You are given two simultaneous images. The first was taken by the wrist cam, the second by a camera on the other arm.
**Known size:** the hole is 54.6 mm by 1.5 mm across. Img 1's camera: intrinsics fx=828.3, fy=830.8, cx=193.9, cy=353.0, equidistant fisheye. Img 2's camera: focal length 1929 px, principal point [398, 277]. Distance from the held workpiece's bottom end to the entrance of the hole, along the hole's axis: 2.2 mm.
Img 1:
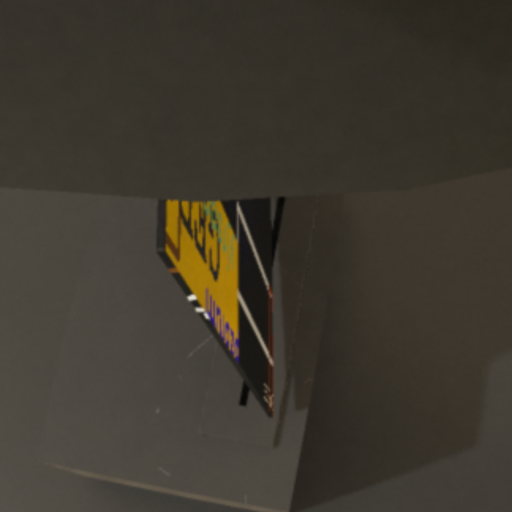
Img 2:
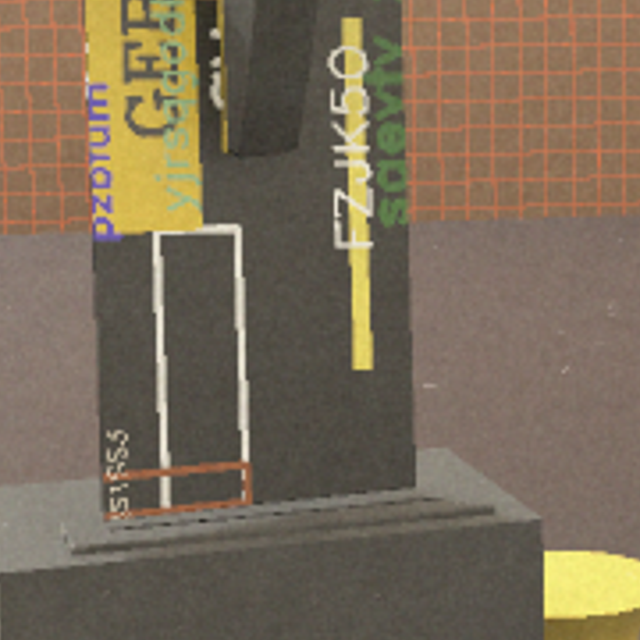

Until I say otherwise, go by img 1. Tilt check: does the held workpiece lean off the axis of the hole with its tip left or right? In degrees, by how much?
6 deg right

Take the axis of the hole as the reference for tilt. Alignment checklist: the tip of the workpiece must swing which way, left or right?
left

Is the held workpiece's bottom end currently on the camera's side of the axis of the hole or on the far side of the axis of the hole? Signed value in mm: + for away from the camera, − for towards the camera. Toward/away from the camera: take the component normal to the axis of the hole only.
-3

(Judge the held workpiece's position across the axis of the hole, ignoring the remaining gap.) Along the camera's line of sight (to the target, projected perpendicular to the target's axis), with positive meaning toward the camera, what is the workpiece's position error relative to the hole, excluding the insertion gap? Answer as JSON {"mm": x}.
{"mm": 3}

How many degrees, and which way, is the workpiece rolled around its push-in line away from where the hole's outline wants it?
11° counterclockwise.

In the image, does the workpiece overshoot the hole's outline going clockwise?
No.

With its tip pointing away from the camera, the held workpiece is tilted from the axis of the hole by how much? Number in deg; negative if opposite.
-2

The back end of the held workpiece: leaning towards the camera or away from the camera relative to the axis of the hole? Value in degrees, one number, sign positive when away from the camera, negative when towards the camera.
2
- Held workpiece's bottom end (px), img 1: [270, 282]
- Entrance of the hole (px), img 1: [267, 273]
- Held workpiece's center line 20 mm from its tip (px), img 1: [256, 244]
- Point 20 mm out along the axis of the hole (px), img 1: [266, 239]
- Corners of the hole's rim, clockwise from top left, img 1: [285, 155], [292, 156], [247, 402], [239, 401]
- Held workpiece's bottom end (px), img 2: [265, 503]
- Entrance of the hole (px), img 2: [279, 513]
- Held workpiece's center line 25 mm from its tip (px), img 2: [260, 347]
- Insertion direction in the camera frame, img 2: [0.02, 0.99, 0.15]
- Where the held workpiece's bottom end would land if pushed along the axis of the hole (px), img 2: [265, 516]
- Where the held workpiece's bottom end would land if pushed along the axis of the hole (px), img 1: [270, 285]

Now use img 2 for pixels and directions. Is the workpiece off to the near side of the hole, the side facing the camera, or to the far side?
near
